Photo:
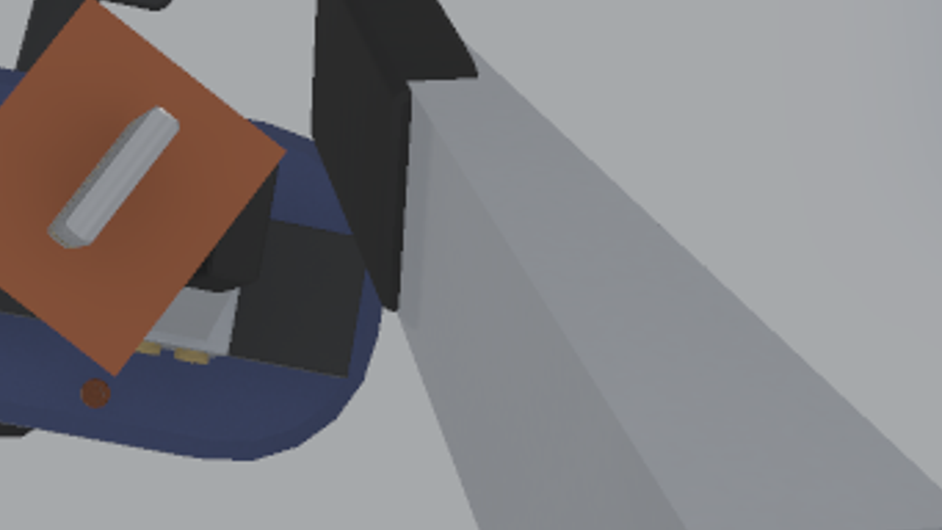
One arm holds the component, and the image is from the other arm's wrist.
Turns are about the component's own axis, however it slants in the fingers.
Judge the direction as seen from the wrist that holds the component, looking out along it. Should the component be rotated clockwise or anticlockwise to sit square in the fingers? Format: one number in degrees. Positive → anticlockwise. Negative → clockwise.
-27

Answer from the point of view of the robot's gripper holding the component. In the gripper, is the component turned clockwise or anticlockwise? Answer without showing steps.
anticlockwise

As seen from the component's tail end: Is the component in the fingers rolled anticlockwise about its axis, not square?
yes
